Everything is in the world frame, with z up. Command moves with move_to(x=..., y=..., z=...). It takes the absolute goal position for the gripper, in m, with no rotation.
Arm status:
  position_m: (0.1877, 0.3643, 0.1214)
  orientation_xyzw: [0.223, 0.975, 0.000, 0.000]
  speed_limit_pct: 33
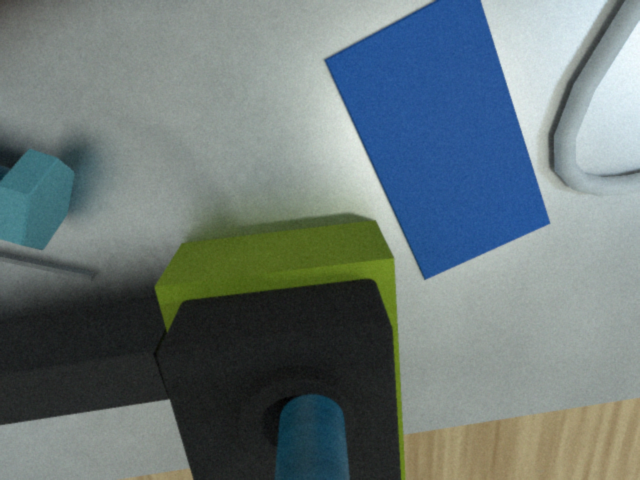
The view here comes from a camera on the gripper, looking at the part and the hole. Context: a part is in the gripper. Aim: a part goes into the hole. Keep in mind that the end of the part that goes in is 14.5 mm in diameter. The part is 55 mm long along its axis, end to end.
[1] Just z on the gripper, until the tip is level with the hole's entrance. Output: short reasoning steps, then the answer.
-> Now at (0.1877, 0.3643, 0.1214)
Move by (0.0000, 0.0000, -0.0058)
x: 0.1877 + 0.0000 = 0.1877
y: 0.3643 + 0.0000 = 0.3643
z: 0.1214 - 0.0058 = 0.1156
Final answer: move_to(x=0.1877, y=0.3643, z=0.1156)
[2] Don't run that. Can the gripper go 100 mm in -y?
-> move_to(x=0.1877, y=0.2643, z=0.1214)
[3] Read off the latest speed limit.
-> 33%
